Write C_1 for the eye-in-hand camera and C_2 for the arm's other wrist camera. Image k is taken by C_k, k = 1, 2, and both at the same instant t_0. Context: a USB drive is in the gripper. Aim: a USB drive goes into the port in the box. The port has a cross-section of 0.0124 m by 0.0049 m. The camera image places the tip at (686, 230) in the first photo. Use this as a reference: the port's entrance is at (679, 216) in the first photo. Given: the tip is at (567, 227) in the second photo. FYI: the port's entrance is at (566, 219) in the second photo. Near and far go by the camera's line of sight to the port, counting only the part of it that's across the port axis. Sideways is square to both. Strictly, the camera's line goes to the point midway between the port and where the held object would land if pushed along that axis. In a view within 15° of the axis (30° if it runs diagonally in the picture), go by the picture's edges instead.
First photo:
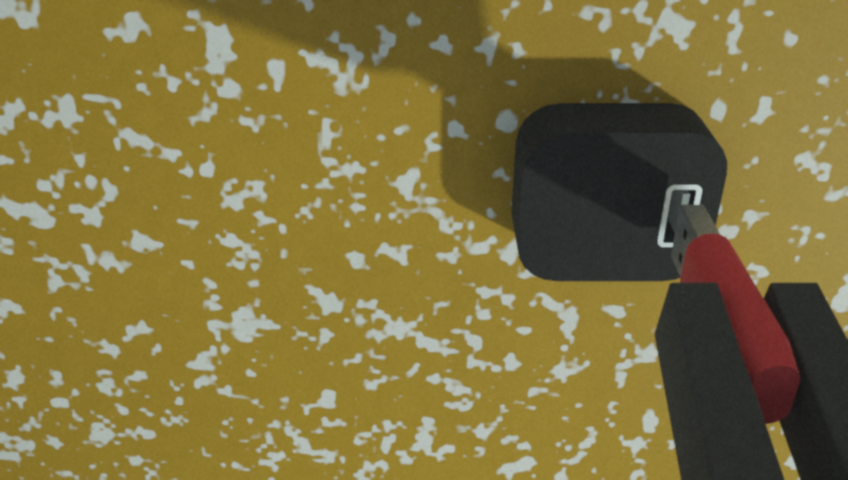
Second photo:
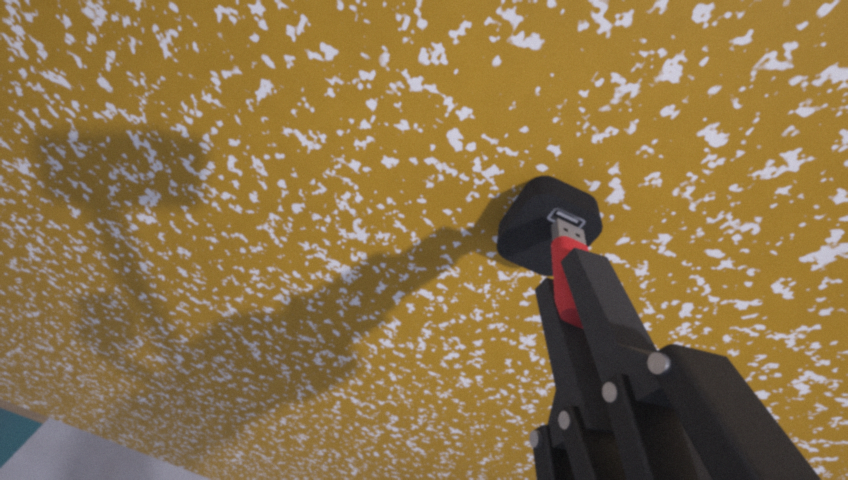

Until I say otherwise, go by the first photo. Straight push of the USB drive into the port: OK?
Yes. It's lined up and straight, so slide it straight in.
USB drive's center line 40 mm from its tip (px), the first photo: (756, 365)
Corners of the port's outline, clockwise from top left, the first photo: (672, 189), (696, 189), (686, 242), (662, 242)
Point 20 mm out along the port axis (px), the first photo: (708, 272)
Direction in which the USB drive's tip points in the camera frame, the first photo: [0.00, -0.53, 0.85]
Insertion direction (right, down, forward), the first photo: [0.00, -0.53, 0.85]
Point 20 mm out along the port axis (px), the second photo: (570, 251)
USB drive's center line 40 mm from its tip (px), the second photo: (576, 302)
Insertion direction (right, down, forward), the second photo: [0.20, -0.63, 0.75]
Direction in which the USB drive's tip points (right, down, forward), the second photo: [0.20, -0.63, 0.75]
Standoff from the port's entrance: 5 mm
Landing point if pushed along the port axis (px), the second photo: (566, 219)
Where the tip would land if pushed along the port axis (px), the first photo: (679, 216)
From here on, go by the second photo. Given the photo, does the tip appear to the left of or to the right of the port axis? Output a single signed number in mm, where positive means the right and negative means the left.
0
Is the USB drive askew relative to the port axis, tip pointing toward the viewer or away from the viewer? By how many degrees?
0 degrees
